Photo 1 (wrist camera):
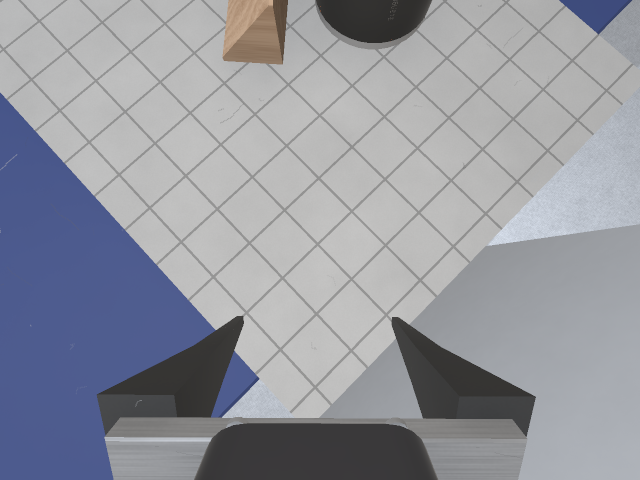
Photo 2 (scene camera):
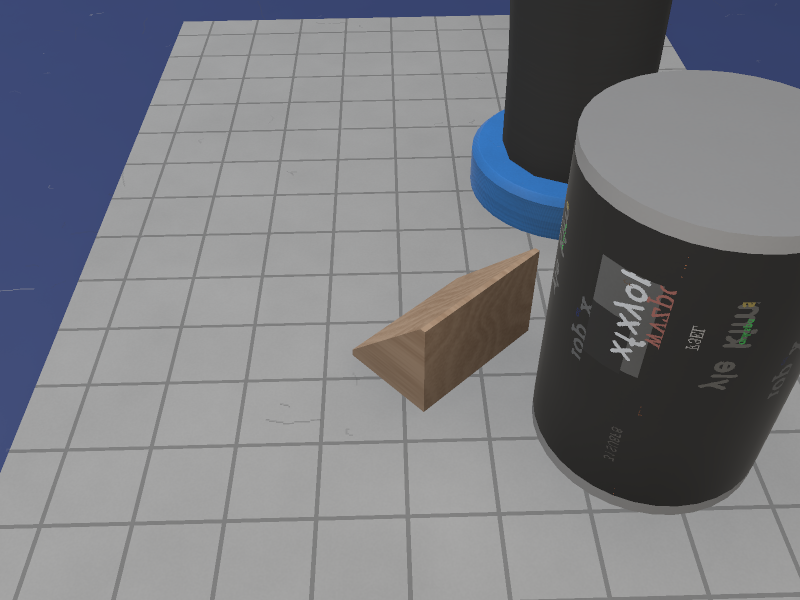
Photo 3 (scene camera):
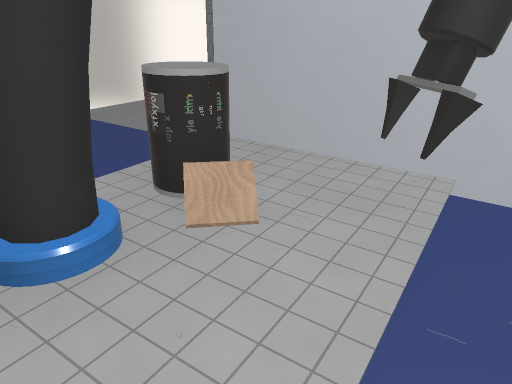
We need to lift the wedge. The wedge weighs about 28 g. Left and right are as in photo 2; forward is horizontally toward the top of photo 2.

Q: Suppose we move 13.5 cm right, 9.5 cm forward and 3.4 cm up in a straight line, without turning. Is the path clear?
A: Yes.
